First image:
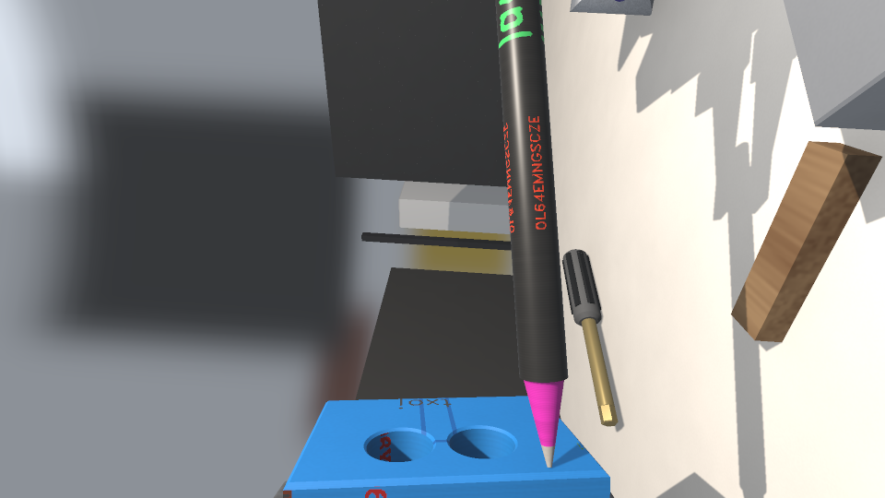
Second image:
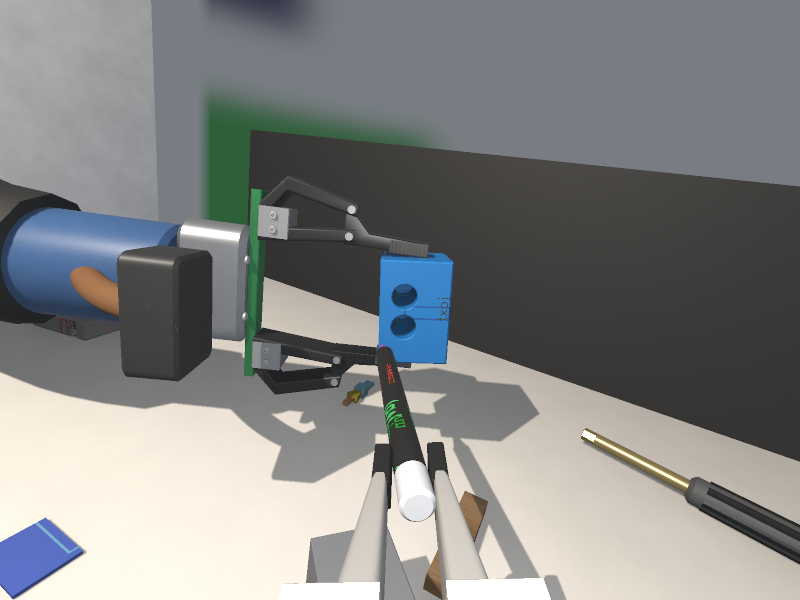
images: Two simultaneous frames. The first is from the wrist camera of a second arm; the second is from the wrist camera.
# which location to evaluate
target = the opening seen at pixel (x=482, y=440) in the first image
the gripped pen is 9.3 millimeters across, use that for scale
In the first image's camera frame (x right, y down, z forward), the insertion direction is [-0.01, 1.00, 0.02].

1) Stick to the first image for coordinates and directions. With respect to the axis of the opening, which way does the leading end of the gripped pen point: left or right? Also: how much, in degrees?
4° right
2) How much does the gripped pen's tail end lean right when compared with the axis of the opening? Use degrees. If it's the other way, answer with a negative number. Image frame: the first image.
-4
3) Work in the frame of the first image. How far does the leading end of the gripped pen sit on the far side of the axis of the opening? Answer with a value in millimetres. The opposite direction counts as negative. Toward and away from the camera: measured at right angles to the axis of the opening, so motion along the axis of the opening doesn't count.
-8.6
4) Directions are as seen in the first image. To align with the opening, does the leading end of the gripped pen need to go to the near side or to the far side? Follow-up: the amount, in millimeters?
8.6 mm to the far side
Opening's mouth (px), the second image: [403, 327]
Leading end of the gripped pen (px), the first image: [549, 466]
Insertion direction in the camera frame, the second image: [-0.03, -0.25, 0.97]
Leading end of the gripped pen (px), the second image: [382, 345]
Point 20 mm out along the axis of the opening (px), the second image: [404, 338]
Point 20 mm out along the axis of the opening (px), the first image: [483, 349]
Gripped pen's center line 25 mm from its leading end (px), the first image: [540, 336]
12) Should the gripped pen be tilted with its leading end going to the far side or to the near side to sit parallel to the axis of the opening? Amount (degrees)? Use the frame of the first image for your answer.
4° to the far side
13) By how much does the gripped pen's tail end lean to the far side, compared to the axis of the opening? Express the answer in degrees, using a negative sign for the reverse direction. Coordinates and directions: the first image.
4
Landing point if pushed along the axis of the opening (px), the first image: [549, 467]
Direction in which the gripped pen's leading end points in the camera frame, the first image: [0.05, 1.00, -0.06]
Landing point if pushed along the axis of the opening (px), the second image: [382, 345]
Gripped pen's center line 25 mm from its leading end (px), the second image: [385, 359]
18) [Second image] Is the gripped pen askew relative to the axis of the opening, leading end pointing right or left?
Left
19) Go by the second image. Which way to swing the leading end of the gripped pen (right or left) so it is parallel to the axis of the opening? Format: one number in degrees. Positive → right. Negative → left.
5
